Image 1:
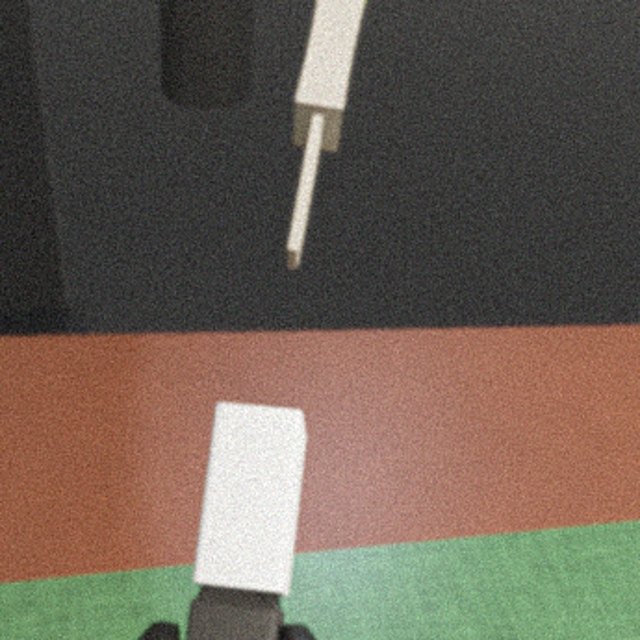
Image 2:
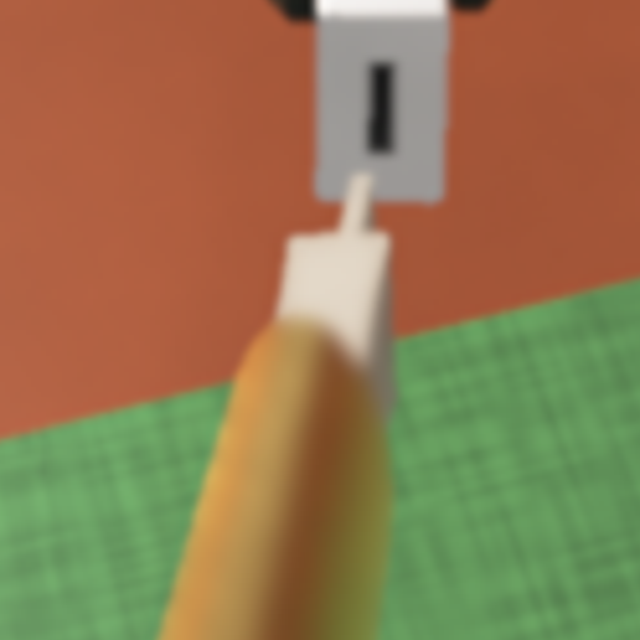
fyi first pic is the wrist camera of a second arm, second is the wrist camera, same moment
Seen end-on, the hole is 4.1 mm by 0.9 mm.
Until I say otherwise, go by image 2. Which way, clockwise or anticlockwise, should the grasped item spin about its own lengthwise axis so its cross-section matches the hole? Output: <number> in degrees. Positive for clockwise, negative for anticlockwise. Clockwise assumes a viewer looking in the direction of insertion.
4
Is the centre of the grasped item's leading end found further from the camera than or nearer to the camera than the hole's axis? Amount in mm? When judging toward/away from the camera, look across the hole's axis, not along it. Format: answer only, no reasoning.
0.8 mm further
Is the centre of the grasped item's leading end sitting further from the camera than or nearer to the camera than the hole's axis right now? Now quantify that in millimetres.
0.8 mm further
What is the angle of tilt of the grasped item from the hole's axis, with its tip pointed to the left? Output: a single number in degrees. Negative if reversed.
-4
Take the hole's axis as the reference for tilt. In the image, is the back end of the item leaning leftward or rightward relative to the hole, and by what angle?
Leftward, 4°
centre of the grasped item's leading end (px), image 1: (292, 259)
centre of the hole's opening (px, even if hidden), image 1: (263, 421)
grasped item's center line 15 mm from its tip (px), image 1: (324, 86)
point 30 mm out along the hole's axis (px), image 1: (307, 60)
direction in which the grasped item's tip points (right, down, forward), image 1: [-0.18, 0.97, -0.19]
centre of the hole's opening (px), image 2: (381, 108)
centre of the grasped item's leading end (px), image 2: (365, 218)
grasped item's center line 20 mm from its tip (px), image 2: (325, 409)
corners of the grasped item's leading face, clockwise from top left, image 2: (354, 174), (371, 174), (375, 262), (358, 262)
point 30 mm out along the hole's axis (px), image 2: (380, 355)
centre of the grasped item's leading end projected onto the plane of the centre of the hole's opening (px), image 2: (367, 123)
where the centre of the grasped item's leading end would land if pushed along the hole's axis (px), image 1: (272, 425)
